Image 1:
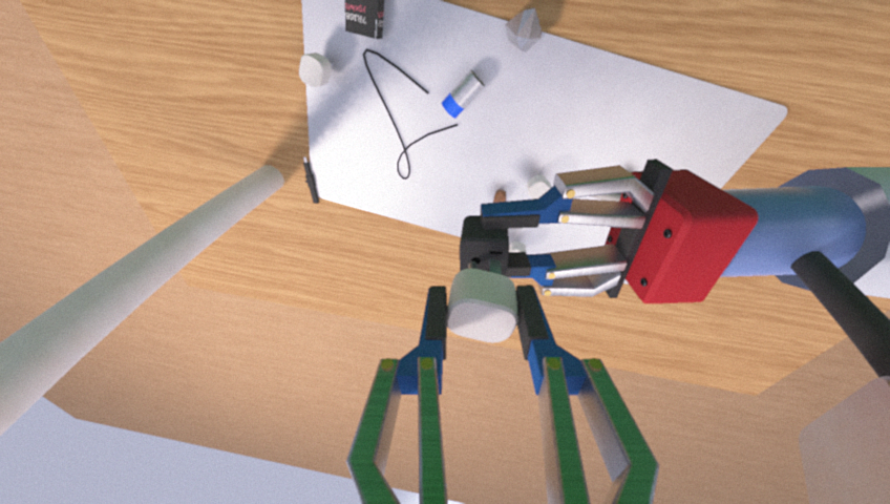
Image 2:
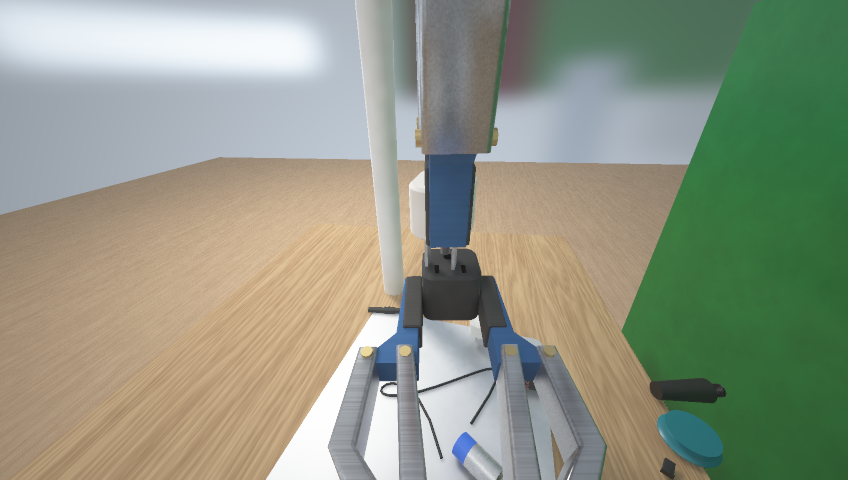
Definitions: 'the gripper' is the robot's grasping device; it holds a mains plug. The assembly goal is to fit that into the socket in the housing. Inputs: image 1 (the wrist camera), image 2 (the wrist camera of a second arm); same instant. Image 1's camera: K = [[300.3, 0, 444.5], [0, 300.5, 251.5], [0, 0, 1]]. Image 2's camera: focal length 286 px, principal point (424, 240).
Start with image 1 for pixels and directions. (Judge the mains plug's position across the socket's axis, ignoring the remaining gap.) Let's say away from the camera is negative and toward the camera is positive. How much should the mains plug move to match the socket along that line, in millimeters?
+3 mm
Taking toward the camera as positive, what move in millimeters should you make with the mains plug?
3 mm
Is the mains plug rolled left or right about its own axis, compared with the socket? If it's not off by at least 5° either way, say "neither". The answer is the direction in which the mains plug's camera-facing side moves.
Right
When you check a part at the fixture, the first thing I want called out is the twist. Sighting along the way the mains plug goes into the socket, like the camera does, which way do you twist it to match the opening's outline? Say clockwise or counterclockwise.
counterclockwise
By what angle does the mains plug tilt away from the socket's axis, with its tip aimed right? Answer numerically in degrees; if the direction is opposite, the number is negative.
0
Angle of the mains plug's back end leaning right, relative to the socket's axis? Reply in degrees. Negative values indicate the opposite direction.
0
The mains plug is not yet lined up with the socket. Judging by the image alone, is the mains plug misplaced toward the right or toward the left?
Toward the left
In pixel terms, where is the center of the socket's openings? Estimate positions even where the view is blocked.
(486, 261)
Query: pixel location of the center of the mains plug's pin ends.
(482, 266)
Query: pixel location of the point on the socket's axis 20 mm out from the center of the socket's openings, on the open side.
(485, 285)
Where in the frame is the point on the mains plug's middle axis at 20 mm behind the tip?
(482, 291)
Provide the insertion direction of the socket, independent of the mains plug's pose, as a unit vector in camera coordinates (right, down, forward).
[0.13, -0.60, 0.79]
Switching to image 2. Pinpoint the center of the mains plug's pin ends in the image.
(442, 259)
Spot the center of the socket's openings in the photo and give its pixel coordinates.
(449, 263)
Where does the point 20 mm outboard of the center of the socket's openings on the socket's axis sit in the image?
(450, 226)
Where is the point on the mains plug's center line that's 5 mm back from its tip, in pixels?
(443, 250)
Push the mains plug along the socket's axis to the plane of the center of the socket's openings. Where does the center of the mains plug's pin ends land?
(442, 261)
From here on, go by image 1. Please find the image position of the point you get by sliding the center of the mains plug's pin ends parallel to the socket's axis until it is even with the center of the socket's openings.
(482, 265)
